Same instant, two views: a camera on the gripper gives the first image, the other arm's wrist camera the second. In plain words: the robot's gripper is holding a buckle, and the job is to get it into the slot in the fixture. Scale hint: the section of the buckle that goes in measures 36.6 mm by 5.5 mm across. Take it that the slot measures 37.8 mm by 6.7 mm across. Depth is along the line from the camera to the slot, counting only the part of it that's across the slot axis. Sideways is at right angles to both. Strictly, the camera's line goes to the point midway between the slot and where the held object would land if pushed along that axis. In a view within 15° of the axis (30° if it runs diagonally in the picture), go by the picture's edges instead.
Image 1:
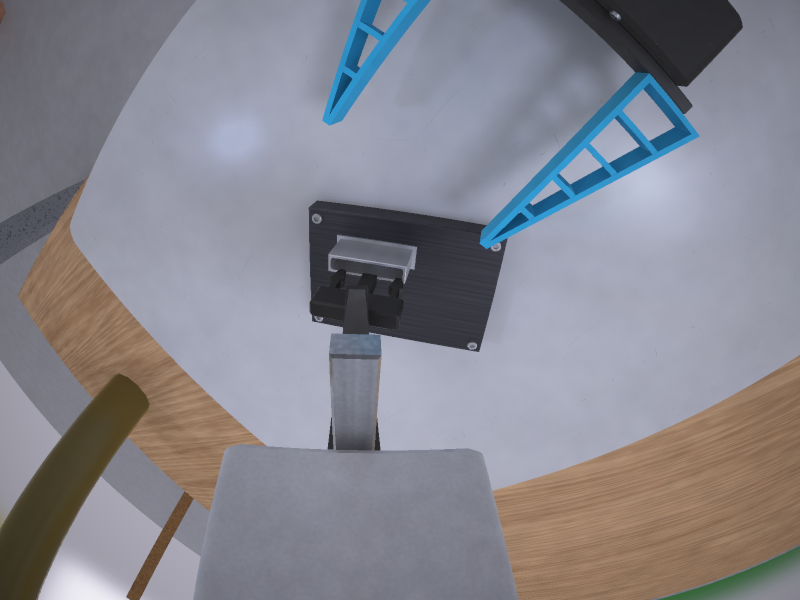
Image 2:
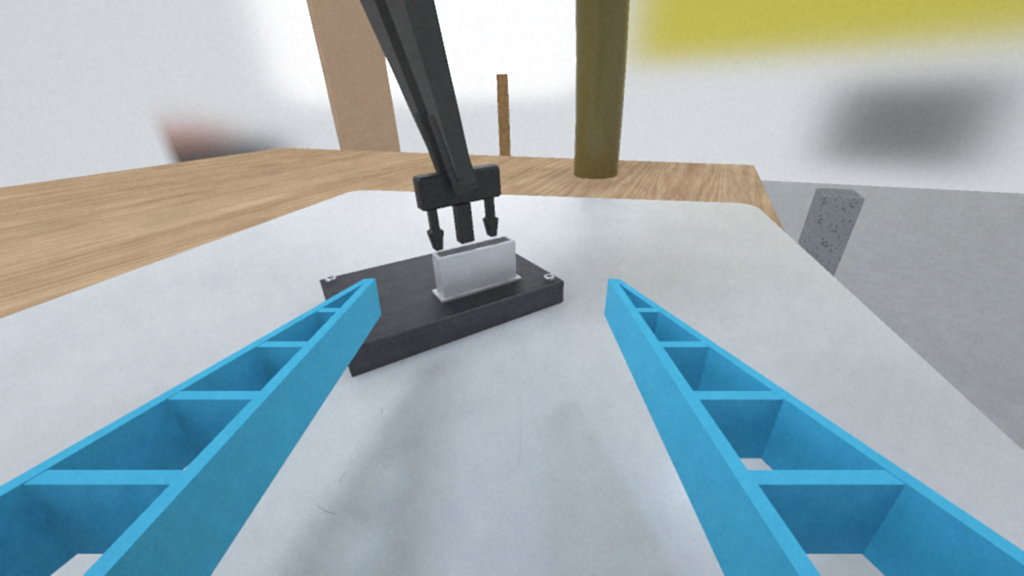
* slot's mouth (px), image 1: (366, 269)
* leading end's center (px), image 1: (370, 278)
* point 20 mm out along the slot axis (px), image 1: (355, 288)
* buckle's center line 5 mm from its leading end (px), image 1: (367, 283)
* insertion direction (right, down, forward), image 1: [0.18, -0.52, 0.83]
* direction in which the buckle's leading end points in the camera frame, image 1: [0.16, -0.53, 0.83]
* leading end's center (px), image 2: (465, 241)
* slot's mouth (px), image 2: (474, 246)
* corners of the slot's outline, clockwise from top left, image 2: (435, 252), (504, 236), (511, 240), (441, 257)
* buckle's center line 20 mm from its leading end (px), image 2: (461, 201)
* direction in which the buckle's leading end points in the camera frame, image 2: [0.05, 0.88, 0.46]
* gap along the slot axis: 1.8 mm
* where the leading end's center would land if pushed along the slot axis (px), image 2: (466, 245)
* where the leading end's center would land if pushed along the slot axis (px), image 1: (371, 276)

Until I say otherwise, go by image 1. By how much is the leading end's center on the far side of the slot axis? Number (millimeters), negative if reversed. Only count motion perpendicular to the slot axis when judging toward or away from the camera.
2.5

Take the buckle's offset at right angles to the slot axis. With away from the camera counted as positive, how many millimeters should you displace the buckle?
-2.5 mm
